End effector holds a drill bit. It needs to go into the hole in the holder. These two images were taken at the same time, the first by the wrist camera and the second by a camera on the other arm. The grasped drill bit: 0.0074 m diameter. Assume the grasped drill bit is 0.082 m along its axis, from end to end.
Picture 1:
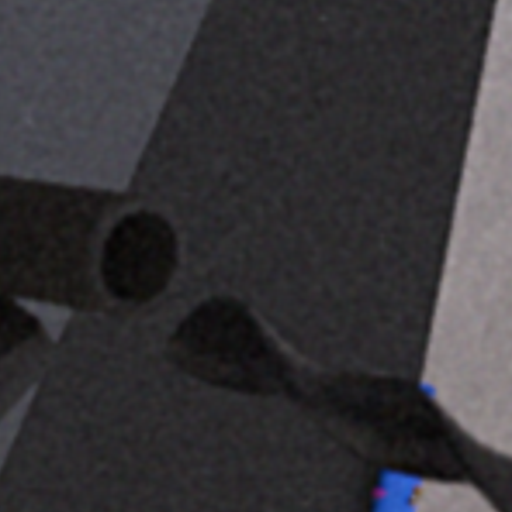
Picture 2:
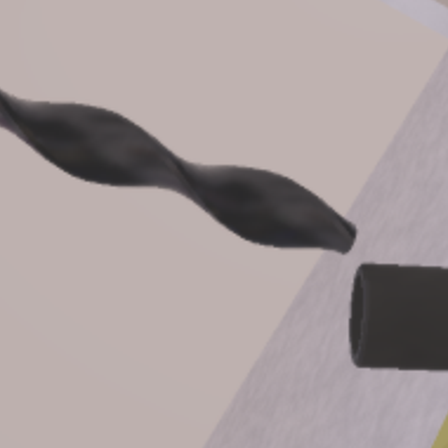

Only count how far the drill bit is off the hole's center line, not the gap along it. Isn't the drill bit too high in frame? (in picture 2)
Yes
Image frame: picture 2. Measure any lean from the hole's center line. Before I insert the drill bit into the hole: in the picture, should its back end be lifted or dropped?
Dropped
